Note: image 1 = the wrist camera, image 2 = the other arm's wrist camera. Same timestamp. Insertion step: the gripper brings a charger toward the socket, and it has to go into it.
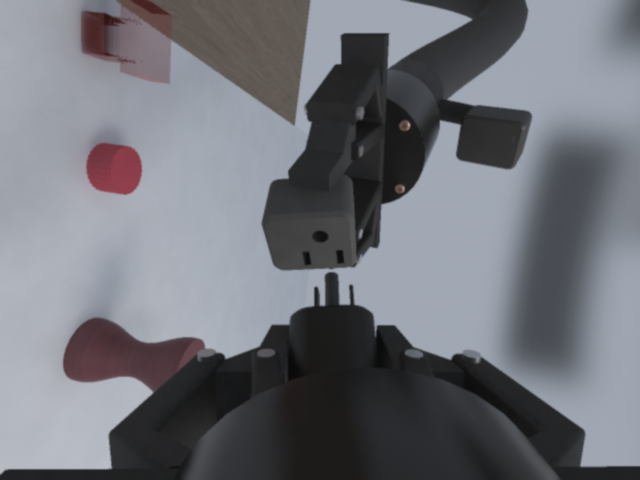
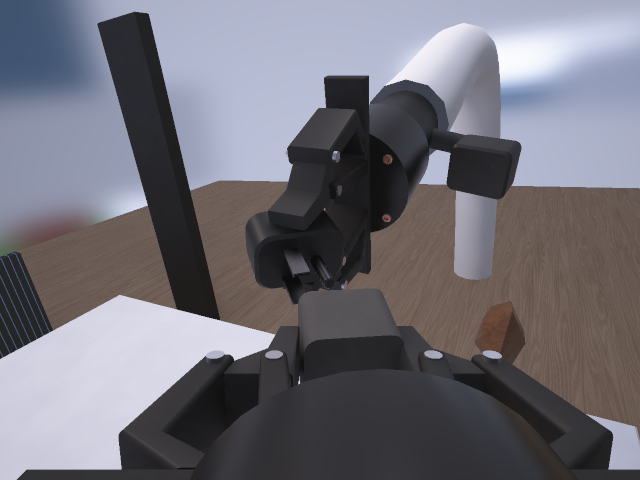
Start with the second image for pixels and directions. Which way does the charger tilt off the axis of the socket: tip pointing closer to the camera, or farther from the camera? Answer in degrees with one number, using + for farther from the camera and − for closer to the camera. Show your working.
Tip at (314, 286)
30 mm back along its center line: (293, 244)
If it were straight, that would be at (306, 244)
The difference has a component of 3.9 px closer to the camera
At about 1.97 px/mm, that's 3.9 / 1.97 = 2.0 mm
Its back end leans asin(2.0 / 30) = 4° that way, so its tip points farther from the camera
=> 4

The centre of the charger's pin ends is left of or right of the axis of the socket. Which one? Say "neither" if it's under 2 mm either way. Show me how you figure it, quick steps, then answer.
Tip at (314, 286), socket at (334, 315)
Gap along the axis ≈ 12.0 mm
Pushed straight in, it lands at (319, 307)
Its miss has a component of 13.6 px left
Scale that way ≈ 2.9 px/mm
Offset = 13.6 / 2.9 = 4.7 mm
=> Left

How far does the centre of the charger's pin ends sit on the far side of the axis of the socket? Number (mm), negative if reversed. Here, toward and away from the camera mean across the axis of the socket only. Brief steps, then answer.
The second image: tip at (314, 286), socket at (334, 315)
The first image: tip at (332, 282), socket at (322, 248)
Let g be the gap along the axis, d the offset away from the second image's camera, and s the offset to the right in the second image
s ≈ -4.7 mm
In the second image it looks 11.8 mm out along the axis: 0.68 g - 0.73 d - 0.02 s = 11.8
In the first image it looks 4.5 mm across the axis (right is positive): -1.0 d + 0.08 s = 4.5
Solving: g = 12.0 mm, d = -4.9 mm
=> -4.9

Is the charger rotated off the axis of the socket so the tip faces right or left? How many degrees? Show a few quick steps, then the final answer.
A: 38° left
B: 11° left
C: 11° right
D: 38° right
Tip at (314, 286)
30 mm back along its center line: (293, 244)
If it were straight, that would be at (306, 244)
The difference has a component of 13.3 px left
At about 2.31 px/mm, that's 13.3 / 2.31 = 5.8 mm
Its back end leans asin(5.8 / 30) = 11° that way, so its tip points right
=> C

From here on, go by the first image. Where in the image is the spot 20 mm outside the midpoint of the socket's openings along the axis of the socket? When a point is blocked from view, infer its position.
(320, 290)

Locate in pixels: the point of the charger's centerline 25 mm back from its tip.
(335, 351)

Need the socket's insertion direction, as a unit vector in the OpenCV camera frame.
[0.04, -0.69, 0.72]

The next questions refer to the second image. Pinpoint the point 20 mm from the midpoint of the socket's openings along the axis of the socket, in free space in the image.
(326, 281)

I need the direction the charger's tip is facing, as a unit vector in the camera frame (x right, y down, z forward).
[0.33, 0.51, -0.80]

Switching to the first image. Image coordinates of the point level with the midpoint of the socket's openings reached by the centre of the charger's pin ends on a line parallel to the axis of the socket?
(333, 258)

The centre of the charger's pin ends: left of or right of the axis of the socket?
Right

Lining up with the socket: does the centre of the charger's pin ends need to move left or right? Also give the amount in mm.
Left, 4.4 mm
